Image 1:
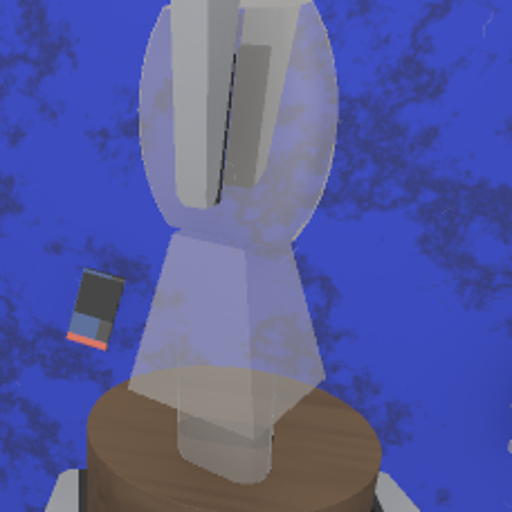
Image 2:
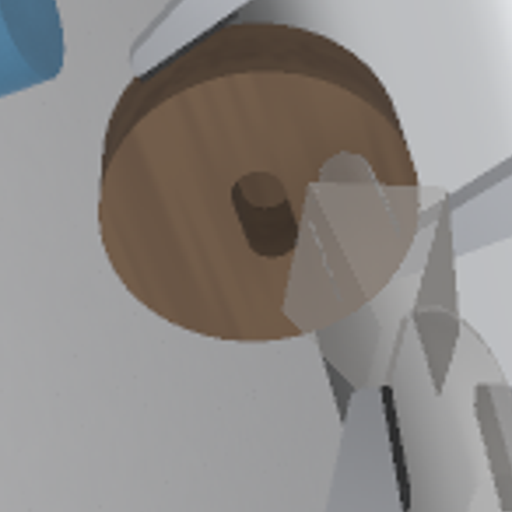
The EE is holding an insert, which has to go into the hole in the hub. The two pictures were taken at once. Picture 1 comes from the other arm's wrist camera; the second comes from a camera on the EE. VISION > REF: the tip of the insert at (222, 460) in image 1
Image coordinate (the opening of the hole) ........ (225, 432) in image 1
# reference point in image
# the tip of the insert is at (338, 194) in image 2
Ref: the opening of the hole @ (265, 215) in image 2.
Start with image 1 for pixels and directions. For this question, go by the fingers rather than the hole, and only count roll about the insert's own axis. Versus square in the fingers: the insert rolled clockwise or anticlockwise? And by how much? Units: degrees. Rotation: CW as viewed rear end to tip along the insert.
10° clockwise

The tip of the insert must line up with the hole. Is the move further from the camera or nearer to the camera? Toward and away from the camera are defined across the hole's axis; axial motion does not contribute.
further

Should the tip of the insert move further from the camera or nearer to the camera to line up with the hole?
further

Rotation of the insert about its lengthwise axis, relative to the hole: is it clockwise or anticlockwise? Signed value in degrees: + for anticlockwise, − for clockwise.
-26

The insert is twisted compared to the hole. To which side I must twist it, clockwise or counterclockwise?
Counterclockwise

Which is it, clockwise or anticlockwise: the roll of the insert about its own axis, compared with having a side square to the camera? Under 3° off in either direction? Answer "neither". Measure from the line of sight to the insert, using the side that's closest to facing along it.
clockwise

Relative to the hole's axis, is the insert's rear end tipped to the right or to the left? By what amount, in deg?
3° left

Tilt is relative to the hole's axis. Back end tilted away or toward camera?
toward

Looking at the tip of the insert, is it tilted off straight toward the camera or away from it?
Away
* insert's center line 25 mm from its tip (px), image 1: (226, 330)
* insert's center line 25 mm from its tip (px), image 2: (378, 289)
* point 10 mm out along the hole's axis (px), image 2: (270, 249)
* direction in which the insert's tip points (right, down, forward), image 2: [-0.06, -0.56, 0.82]
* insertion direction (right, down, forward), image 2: [0.05, -0.55, 0.83]
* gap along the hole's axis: 2 mm
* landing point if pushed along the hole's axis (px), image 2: (337, 189)
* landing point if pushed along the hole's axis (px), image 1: (222, 468)

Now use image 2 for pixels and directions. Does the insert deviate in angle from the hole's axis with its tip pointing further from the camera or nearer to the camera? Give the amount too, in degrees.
2° nearer

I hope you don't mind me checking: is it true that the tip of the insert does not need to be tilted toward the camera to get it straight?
Yes
